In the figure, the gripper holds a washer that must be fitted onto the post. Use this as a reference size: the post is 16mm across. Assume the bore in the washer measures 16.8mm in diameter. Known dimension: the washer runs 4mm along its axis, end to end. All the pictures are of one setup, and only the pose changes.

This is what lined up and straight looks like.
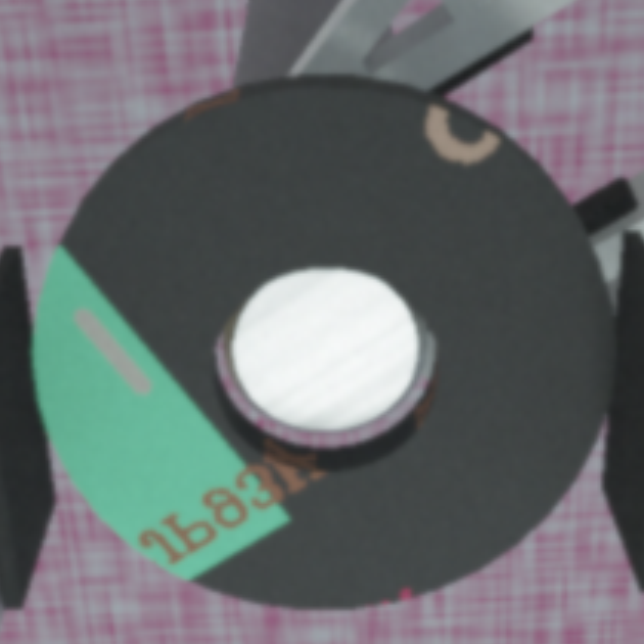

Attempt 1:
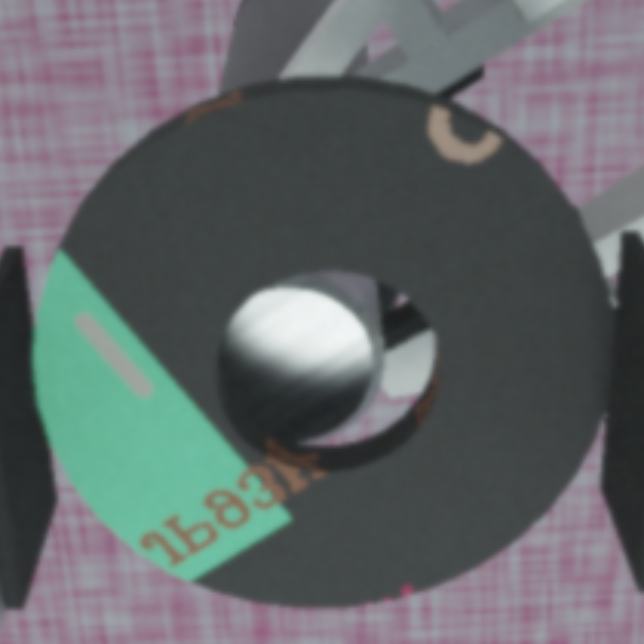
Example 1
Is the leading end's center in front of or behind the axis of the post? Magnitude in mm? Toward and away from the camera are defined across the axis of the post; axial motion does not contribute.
4.3 mm in front
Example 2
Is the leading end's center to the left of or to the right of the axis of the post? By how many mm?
3.0 mm right
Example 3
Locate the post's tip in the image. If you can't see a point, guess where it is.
x=288, y=368
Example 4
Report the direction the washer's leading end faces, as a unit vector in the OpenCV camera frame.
[-0.06, -0.47, 0.88]

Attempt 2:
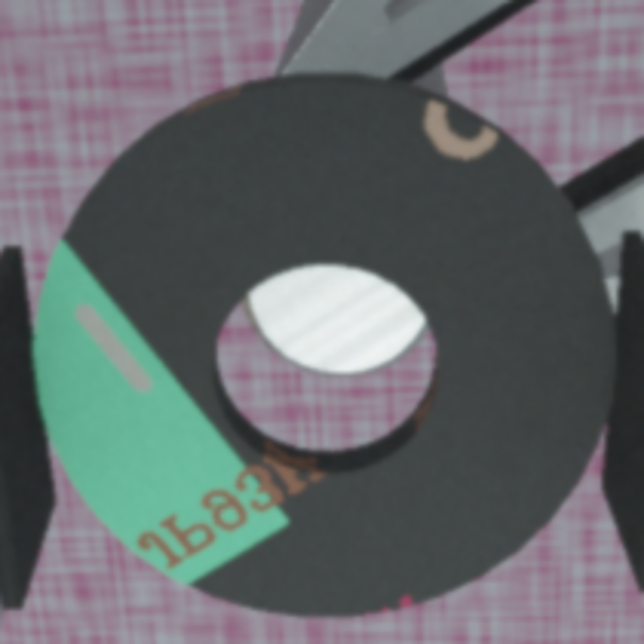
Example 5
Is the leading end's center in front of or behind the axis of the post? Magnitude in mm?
4.4 mm behind
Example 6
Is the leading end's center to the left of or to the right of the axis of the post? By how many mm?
0.5 mm left
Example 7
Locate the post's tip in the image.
x=340, y=288
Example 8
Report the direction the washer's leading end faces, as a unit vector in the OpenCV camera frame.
[-0.01, -0.41, 0.91]

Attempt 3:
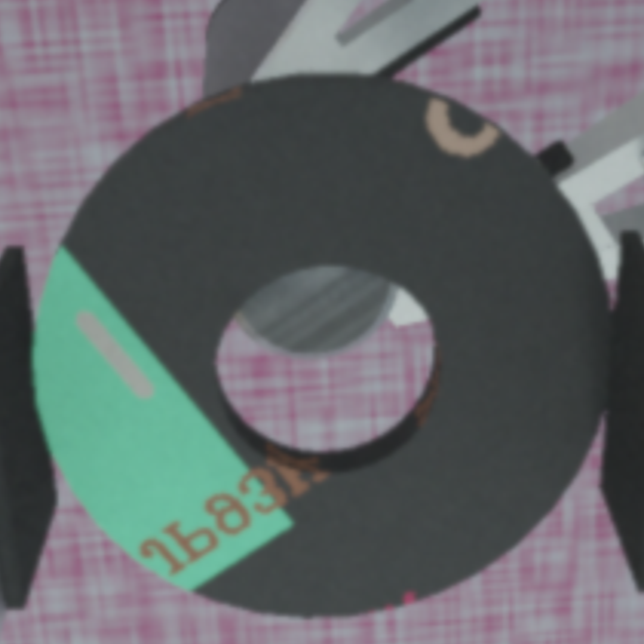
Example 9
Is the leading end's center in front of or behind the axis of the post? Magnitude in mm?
0.0 mm
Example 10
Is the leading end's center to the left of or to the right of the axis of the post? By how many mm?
0.0 mm
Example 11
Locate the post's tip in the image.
x=312, y=280
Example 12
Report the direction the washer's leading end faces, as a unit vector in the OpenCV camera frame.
[-0.08, -0.41, 0.91]
